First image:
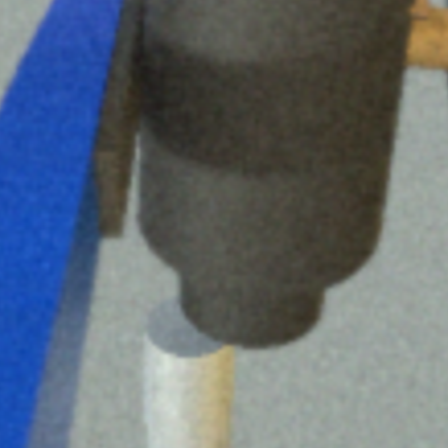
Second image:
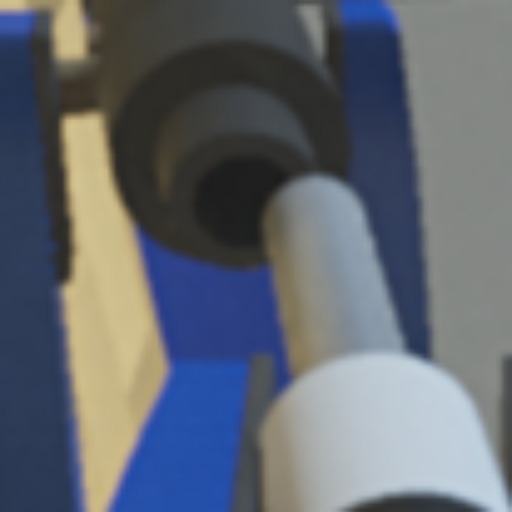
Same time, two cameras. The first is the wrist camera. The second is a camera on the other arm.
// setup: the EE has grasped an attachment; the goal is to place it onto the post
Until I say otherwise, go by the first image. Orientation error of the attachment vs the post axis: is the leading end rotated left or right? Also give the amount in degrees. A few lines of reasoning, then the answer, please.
Leading end at (251, 299)
30 mm back along its center line: (274, 61)
If it were straight, that would be at (258, 60)
The difference has a component of 15.4 px right
At about 10.52 px/mm, that's 15.4 / 10.52 = 1.5 mm
Its back end leans asin(1.5 / 30) = 3° that way, so its leading end points left
Answer: 3° left
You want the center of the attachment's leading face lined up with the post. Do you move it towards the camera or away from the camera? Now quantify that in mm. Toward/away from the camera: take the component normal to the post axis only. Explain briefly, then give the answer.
The first image: leading end at (251, 299), post at (190, 325)
The second image: leading end at (245, 202), post at (313, 222)
Let g be the gap along the axis, d the offset away from the first image's camera, and s the offset to the right in the first image
s ≈ 6.4 mm
In the first image it looks 2.7 mm out along the axis: 0.73 g + 0.68 d - 0.02 s = 2.7
In the second image it looks 3.5 mm out along the axis: 0.44 g + 0.88 d + 0.2 s = 3.5
Solving: g = 2.9 mm, d = 1.1 mm
Answer: 1.1 mm towards
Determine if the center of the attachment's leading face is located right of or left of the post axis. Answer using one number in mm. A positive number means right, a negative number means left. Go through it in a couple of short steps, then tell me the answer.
Leading end at (251, 299), post at (190, 325)
Gap along the axis ≈ 2.7 mm
Pushed straight on, it lands at (250, 319)
Its miss has a component of 60.0 px right
Scale that way ≈ 9.45 px/mm
Offset = 60.0 / 9.45 = 6.3 mm
Answer: 6.3
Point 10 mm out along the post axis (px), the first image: (190, 252)
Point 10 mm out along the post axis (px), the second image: (303, 180)
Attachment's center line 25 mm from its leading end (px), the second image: (217, 107)
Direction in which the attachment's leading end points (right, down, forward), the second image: [0.19, 0.49, -0.85]
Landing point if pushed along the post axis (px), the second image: (247, 214)
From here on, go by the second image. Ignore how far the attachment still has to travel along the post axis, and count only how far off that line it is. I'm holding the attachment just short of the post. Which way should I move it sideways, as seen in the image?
Right.
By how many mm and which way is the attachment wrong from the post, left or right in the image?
6.0 mm left
